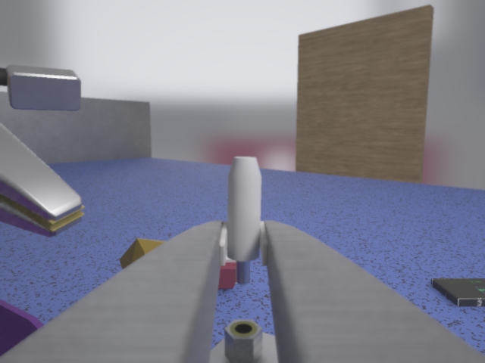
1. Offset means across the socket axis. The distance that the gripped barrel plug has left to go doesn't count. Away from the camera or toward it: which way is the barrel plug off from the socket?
away
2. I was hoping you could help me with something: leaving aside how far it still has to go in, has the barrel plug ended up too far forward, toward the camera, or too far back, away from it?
back
